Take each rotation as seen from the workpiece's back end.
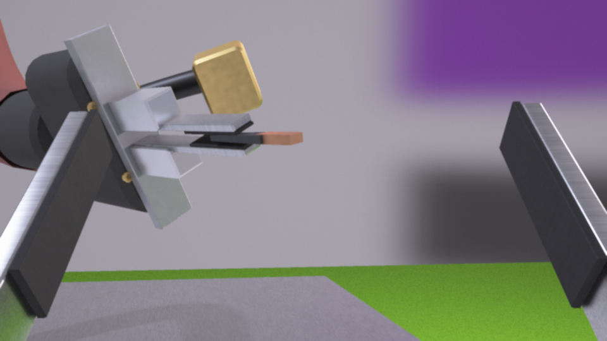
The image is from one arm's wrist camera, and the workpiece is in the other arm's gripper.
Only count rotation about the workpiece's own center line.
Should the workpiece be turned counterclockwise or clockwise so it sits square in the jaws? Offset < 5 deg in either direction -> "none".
Clockwise
